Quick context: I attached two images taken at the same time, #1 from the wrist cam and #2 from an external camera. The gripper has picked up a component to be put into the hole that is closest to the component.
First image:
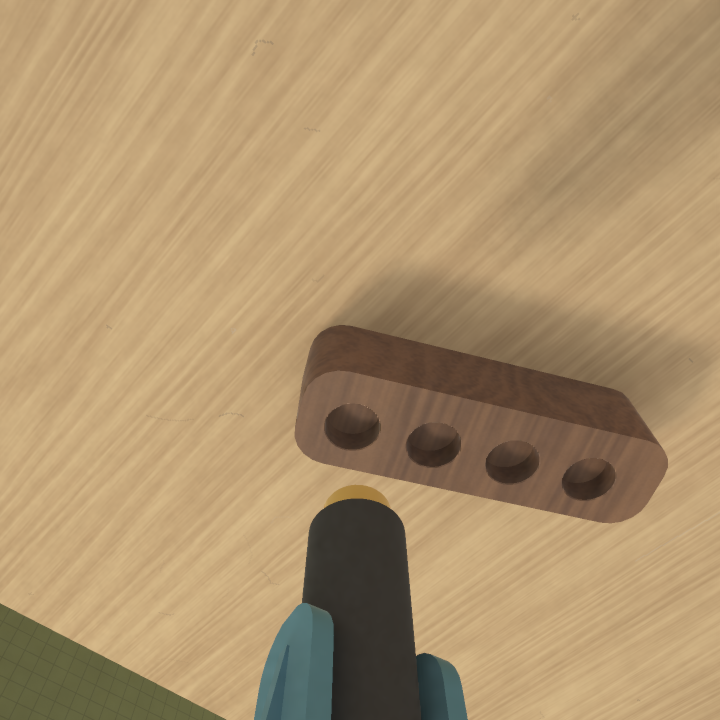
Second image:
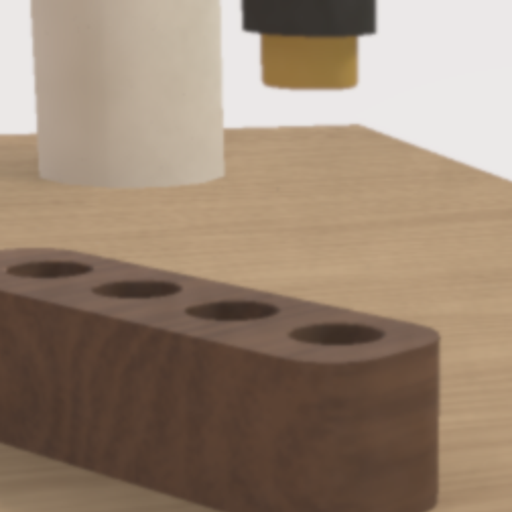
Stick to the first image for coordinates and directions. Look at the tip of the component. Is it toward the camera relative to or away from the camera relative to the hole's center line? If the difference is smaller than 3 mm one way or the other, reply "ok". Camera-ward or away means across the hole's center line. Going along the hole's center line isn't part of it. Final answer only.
Toward

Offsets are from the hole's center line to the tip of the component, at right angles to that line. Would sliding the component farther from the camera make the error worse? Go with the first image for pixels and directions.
No
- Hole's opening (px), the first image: [352, 427]
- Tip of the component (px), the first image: [357, 509]
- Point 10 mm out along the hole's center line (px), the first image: [352, 445]
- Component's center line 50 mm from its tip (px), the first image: [356, 683]
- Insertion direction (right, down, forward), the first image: [0.00, -0.48, 0.88]
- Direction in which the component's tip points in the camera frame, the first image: [0.00, -0.48, 0.88]
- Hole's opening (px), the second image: [336, 333]
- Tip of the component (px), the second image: [310, 85]
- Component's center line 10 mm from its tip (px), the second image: [309, 29]
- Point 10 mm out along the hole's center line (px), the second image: [336, 282]
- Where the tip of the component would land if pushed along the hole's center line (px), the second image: [312, 339]
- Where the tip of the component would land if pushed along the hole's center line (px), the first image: [357, 411]
